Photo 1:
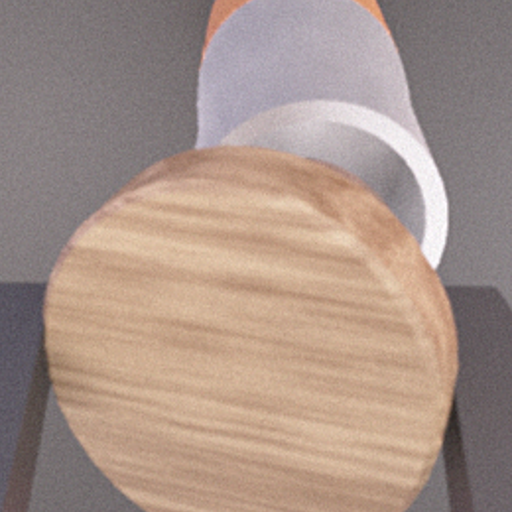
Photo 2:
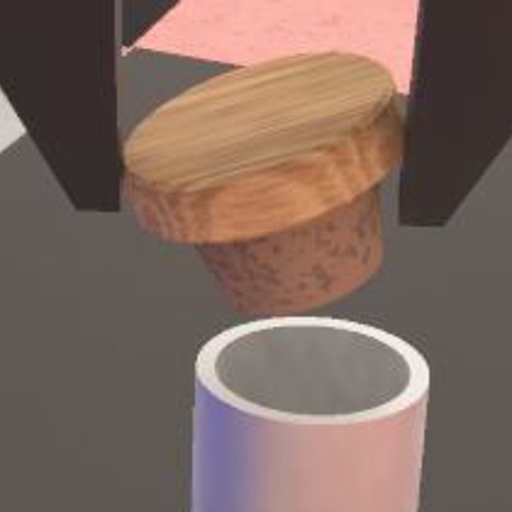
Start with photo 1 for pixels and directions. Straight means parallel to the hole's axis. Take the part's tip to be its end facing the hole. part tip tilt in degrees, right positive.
19
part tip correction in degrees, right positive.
-19
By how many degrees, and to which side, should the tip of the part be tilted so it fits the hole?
19° to the left
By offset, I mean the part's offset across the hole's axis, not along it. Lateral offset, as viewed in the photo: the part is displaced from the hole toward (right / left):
Left
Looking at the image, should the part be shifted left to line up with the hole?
No
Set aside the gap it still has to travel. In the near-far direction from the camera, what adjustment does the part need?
Move it farther from the camera.
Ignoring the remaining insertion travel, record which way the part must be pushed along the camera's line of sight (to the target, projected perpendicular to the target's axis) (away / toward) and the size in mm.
Away, 4.3 mm
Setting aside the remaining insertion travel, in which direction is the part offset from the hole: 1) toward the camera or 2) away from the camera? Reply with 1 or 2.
1
